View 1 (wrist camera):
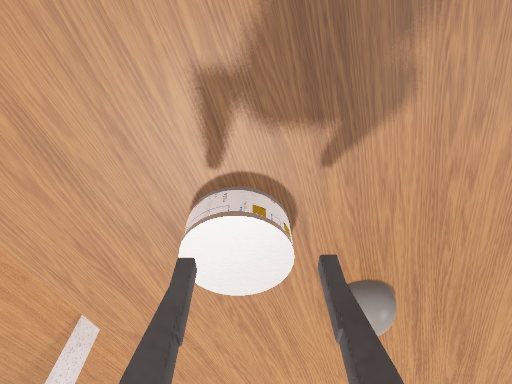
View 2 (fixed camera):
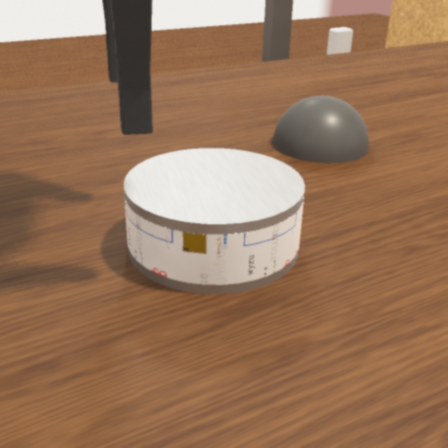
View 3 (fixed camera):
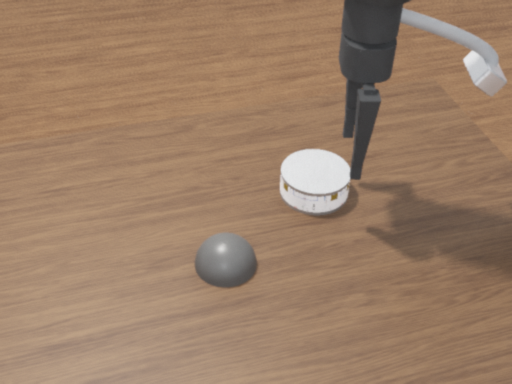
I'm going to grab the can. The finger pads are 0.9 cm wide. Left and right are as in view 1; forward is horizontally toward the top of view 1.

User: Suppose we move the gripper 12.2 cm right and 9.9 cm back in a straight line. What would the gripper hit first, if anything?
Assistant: Nothing
